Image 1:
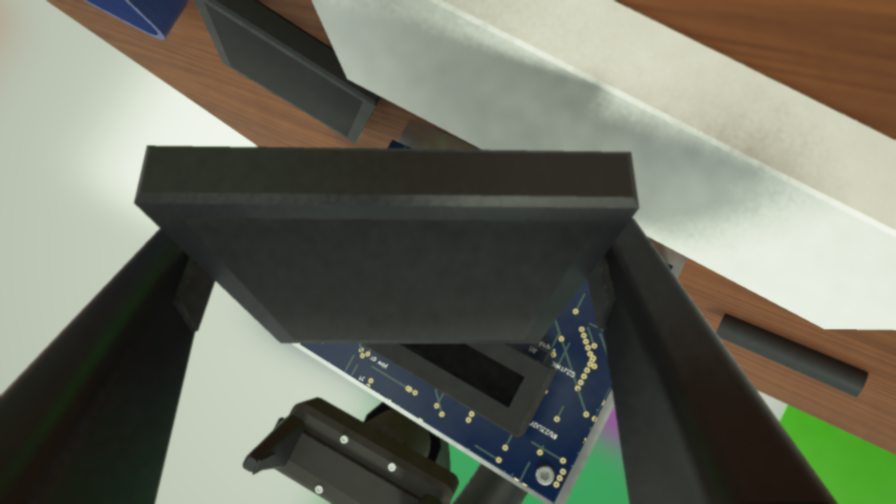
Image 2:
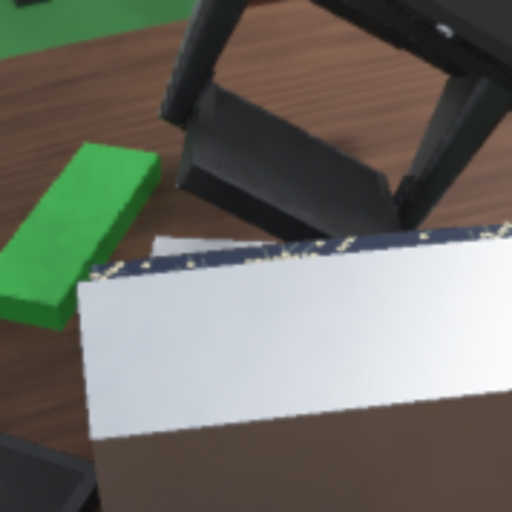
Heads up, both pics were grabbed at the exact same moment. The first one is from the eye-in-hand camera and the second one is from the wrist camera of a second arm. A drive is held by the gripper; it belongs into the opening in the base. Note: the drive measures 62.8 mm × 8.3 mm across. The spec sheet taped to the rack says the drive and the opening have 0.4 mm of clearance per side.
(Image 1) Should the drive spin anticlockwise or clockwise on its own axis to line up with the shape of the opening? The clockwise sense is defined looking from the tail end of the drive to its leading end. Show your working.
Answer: Across its leading end, its midline runs from [287, 327] to [532, 328]
Matched to the opening, that would run from [310, 269] to [518, 391]
So it's rolled about 31° anticlockwise
So: Clockwise

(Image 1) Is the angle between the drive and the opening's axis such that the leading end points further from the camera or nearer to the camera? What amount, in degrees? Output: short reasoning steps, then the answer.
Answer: Leading end at [410, 328]
50 mm back along its center line: [401, 252]
If it were straight, that would be at [321, 294]
The difference has a component of 53.8 px nearer to the camera
At about 5.45 px/mm, that's 53.8 / 5.45 = 9.9 mm
Its tail end leans asin(9.9 / 50) = 11° that way, so its leading end points further from the camera
So: Further, 11°

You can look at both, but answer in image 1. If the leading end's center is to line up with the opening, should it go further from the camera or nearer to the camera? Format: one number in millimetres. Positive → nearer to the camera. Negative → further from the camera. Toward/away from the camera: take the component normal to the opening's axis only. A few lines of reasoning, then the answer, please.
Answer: Image 1: leading end at [410, 328], opening at [416, 335]
Image 2: leading end at [297, 232], opening at [297, 274]
Let g be the gap along the axis, d the offset away from image 1's camera, and s the offset downward in image 1
s ≈ -1.2 mm
In image 1 it looks 2.0 mm out along the axis: 0.31 g + 0.95 d + 0.01 s = 2.0
In image 2 it looks 9.8 mm out along the axis: 0.65 g + 0.3 d + 0.7 s = 9.8
Solving: g = 18.1 mm, d = -3.8 mm
So: -3.8

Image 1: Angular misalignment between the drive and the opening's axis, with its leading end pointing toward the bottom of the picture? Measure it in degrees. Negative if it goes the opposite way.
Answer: +13
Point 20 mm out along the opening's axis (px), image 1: [393, 327]
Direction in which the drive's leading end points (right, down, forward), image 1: [-0.04, 0.38, 0.93]
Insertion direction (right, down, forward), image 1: [0.23, 0.24, 0.94]
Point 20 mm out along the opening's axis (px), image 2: [282, 224]
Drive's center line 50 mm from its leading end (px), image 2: [292, 165]
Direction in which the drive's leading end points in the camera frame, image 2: [-0.03, 0.50, -0.87]
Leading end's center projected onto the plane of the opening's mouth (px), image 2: [313, 279]
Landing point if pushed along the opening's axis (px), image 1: [430, 335]
